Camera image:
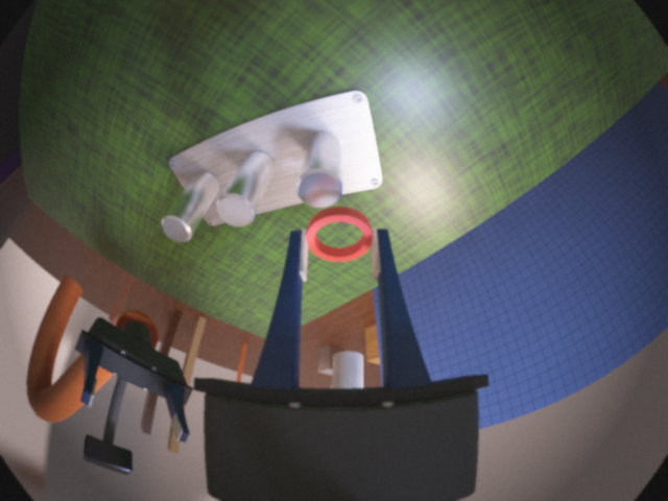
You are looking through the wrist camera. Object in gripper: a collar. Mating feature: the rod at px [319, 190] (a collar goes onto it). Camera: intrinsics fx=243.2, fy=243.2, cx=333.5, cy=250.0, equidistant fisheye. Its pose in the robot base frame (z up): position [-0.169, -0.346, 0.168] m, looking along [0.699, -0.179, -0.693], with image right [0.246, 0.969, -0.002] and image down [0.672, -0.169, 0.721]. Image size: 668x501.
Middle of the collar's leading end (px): (339, 231)
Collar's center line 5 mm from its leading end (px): (339, 238)
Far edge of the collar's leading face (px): (337, 252)
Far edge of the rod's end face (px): (319, 207)
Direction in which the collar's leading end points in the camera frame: [0.00, -0.75, 0.67]
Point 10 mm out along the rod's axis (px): (318, 201)
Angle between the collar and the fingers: 14°
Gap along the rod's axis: 11.5 mm
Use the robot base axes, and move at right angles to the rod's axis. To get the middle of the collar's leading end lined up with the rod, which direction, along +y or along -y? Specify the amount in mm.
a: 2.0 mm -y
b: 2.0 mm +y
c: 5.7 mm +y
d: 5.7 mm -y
d
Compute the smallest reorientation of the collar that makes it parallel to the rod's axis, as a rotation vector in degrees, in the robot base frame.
[-1, -2, 0]
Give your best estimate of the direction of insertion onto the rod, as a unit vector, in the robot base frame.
[0.00, 0.00, -1.00]
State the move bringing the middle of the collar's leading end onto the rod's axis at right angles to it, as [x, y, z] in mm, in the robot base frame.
[-19.4, -5.7, 0.0]
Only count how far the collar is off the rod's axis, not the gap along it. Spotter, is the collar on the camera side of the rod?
No
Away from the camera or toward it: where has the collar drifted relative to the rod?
Away from it
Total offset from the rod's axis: 20.2 mm
